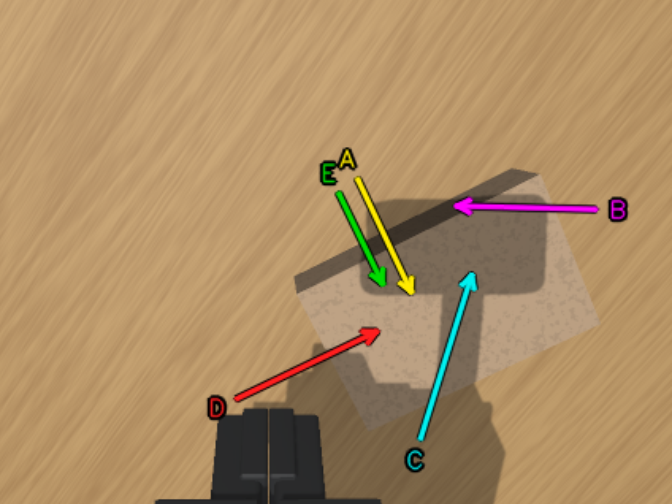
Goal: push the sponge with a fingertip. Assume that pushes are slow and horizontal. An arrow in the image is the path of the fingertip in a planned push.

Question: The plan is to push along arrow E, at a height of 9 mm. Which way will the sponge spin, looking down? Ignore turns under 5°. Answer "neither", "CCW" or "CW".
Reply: CCW
